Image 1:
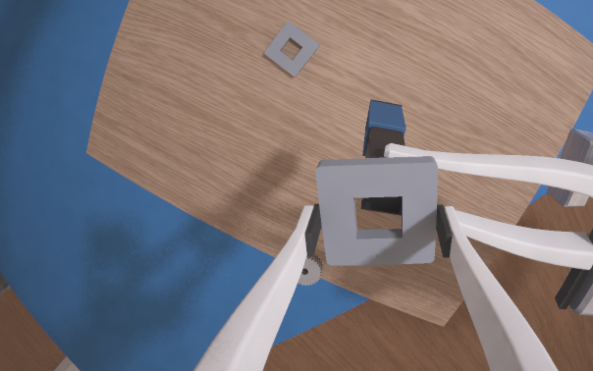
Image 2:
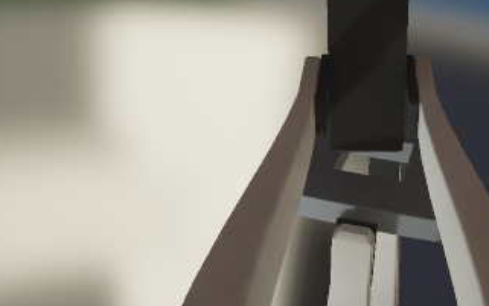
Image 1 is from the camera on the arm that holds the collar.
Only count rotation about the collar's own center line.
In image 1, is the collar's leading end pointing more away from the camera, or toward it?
away
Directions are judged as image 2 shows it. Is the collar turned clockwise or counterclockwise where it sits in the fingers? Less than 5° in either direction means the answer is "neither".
neither
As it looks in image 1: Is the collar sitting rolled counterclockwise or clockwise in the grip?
counterclockwise
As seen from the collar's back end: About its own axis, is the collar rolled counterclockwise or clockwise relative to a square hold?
counterclockwise
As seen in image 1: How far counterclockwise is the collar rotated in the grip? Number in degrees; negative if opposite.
2
